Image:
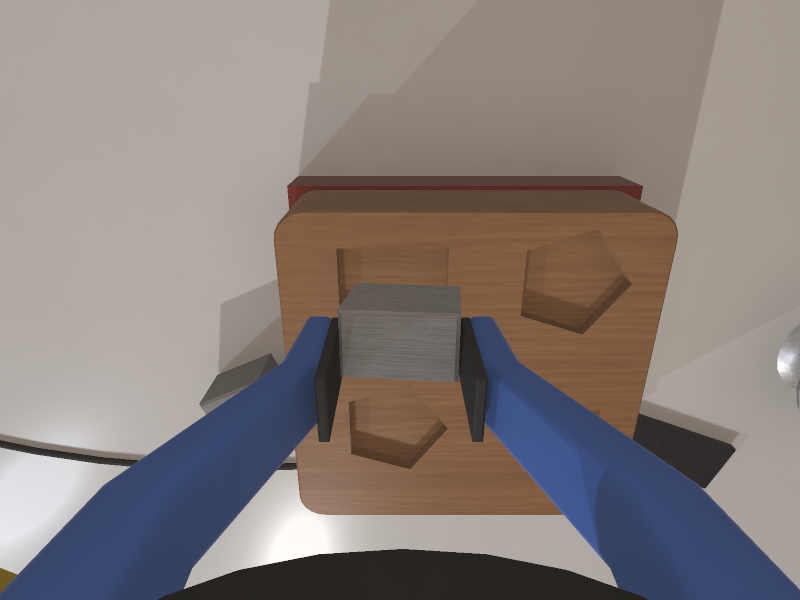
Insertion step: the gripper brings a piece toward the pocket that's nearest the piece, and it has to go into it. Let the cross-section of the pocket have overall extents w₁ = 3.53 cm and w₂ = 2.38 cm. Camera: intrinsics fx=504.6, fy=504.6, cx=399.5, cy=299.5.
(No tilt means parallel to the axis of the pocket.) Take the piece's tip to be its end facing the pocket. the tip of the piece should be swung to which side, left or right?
left

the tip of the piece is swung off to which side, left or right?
right

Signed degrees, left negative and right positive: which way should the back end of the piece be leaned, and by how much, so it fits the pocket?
+6°

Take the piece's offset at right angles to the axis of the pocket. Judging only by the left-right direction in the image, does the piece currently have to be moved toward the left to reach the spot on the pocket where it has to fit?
Yes

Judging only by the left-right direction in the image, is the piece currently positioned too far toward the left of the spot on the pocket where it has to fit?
No

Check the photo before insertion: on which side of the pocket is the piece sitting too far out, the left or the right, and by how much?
The right, 4.6 mm

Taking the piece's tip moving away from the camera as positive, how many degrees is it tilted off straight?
6°

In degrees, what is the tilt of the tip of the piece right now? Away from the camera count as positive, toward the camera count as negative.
+6°

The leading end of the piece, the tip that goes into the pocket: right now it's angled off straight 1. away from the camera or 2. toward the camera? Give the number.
1
